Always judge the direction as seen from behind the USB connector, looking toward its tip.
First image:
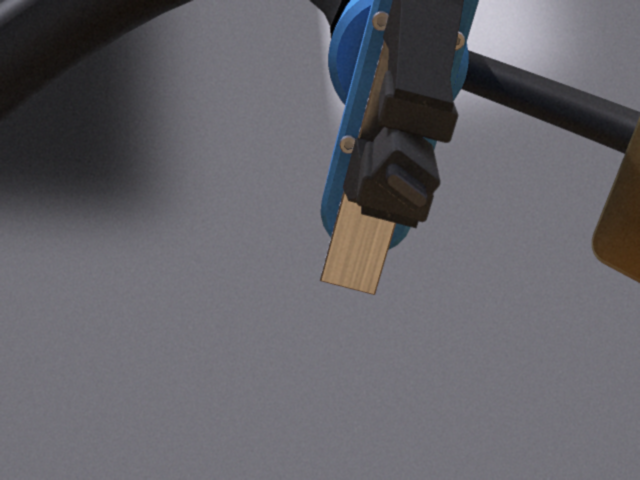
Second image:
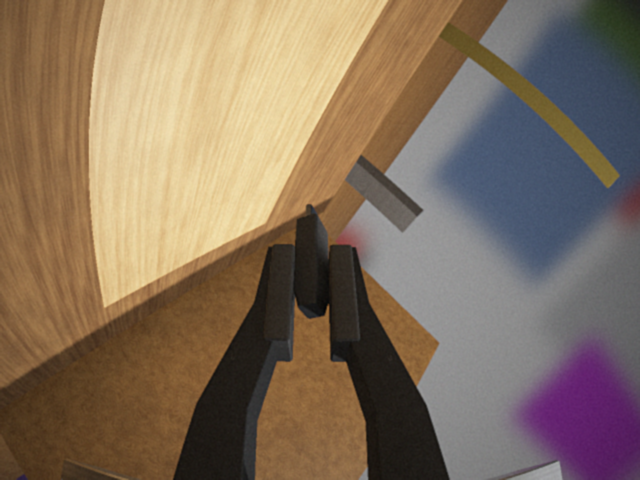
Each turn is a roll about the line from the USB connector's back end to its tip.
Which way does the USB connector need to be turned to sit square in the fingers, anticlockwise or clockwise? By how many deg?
23° clockwise
